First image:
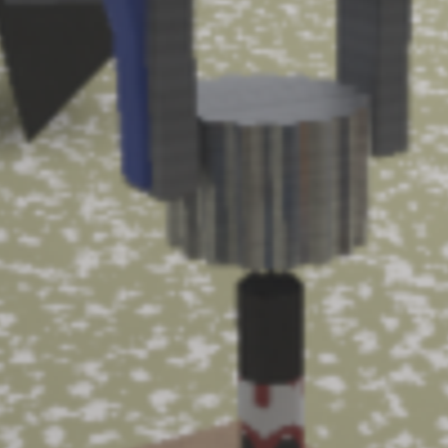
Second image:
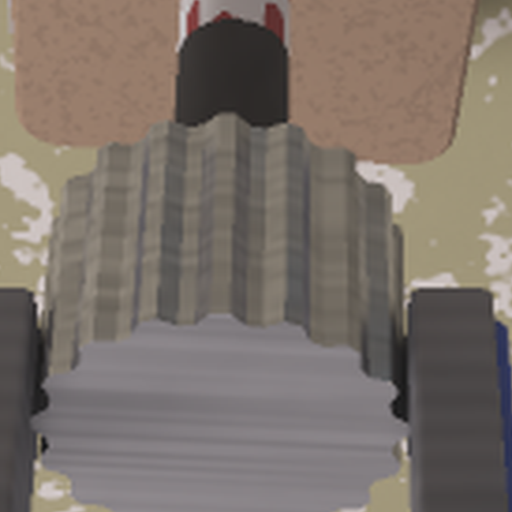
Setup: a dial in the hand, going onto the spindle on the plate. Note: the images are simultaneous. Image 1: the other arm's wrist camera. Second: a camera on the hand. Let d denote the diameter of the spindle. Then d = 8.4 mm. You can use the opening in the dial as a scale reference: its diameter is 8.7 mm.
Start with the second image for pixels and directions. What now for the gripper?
It's lined up and straight, so guide it straight on.
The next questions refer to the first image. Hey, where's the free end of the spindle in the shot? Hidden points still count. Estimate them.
(269,280)
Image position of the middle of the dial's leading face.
(268,235)
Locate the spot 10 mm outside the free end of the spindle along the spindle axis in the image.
(268,202)
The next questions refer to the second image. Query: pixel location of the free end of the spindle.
(229,179)
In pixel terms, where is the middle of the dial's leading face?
(227,240)
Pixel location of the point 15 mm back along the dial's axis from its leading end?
(221,410)
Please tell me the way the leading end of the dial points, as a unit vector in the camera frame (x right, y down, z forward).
[0.00, -0.77, 0.64]
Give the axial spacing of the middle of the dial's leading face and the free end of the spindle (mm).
5.8 mm
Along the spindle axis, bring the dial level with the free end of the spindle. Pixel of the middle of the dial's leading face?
(229,180)
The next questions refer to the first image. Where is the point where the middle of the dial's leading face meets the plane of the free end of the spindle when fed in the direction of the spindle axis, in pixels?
(269,279)
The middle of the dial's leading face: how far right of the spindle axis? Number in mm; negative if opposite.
-0.1
